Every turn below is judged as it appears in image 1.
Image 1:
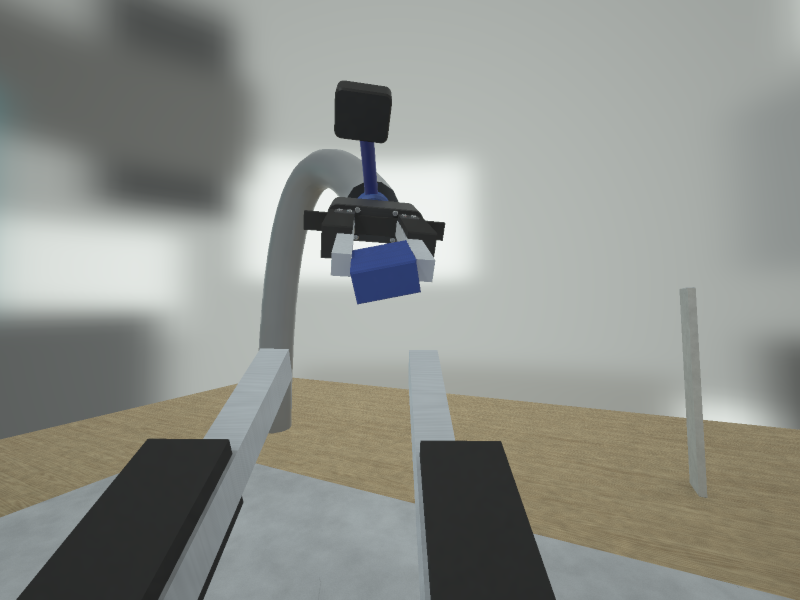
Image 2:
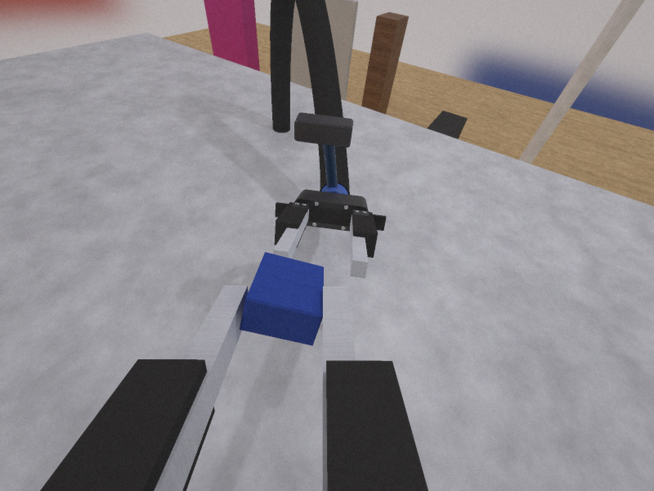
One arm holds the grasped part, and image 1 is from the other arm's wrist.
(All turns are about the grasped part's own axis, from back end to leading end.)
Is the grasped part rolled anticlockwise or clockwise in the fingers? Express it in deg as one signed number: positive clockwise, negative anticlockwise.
-15
